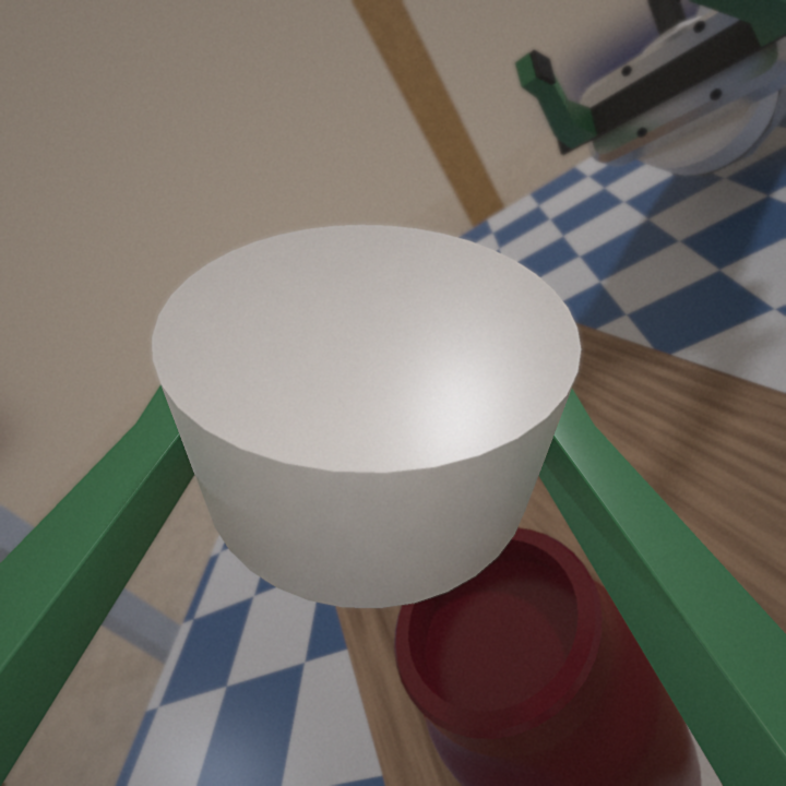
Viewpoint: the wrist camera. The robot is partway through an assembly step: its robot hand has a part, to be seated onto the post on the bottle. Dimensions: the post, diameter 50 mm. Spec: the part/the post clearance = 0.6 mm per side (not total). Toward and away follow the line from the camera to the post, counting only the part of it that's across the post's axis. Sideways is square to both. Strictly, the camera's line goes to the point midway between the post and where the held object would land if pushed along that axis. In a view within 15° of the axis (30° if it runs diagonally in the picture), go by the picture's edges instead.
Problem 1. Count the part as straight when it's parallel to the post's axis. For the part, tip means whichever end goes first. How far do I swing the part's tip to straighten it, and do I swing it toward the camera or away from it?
23°, toward the camera
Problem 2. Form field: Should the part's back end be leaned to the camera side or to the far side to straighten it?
The back end should be leaned 23° to the far side.
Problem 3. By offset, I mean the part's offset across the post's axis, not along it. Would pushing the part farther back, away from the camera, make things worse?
No
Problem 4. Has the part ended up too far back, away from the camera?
No
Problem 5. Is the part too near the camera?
Yes
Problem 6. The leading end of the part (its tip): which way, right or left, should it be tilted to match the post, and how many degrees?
Right, 23°
